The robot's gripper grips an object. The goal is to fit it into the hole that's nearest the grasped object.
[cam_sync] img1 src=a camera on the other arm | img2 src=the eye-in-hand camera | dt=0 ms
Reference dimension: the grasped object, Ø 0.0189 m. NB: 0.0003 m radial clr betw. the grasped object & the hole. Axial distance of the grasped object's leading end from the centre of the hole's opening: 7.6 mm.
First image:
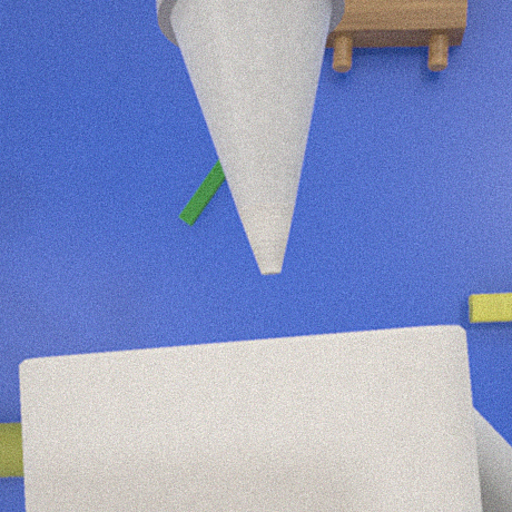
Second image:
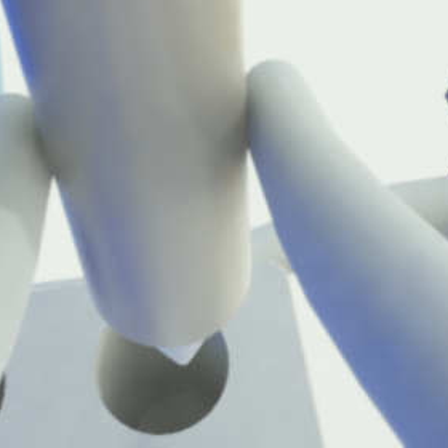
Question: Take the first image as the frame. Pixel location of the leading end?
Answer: (271, 273)
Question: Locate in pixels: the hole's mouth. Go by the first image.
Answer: (309, 347)
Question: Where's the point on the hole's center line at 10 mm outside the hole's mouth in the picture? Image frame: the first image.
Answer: (301, 252)
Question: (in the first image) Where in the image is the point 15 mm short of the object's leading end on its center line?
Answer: (259, 125)
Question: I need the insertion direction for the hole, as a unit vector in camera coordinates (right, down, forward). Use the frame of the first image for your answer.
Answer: [0.07, 1.00, -0.06]
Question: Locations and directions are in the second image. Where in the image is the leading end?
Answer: (182, 357)
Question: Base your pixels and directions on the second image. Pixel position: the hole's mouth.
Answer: (160, 362)
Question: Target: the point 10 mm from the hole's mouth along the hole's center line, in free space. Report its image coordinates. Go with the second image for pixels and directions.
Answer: (151, 332)
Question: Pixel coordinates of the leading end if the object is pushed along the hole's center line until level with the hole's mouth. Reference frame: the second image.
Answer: (188, 379)
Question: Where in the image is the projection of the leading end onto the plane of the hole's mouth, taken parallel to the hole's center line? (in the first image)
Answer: (276, 348)
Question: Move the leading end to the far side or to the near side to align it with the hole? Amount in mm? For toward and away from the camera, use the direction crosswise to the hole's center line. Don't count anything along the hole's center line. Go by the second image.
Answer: 3.5 mm to the far side
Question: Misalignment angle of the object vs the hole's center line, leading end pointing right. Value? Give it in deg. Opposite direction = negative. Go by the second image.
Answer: -2
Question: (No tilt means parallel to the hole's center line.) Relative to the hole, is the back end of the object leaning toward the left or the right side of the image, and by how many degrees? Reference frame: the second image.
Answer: Toward the right side, 2 degrees
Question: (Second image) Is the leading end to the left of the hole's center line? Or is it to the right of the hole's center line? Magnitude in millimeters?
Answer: 3.1 mm right
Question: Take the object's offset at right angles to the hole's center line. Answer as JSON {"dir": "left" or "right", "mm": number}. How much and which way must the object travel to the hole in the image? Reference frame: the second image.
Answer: {"dir": "left", "mm": 3.1}
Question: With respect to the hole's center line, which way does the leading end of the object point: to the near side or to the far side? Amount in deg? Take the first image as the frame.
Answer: 2 deg to the far side
